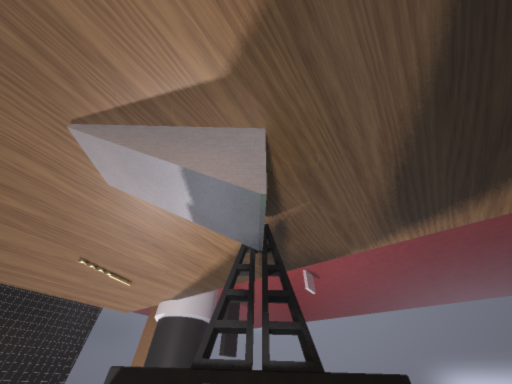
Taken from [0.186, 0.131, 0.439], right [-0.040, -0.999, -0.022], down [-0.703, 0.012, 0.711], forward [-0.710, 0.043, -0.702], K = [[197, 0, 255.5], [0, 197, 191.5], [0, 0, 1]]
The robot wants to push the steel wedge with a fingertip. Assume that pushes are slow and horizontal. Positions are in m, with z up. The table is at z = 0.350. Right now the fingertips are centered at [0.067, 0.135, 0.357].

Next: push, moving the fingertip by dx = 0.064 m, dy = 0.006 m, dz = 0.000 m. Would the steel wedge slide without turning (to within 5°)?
No.
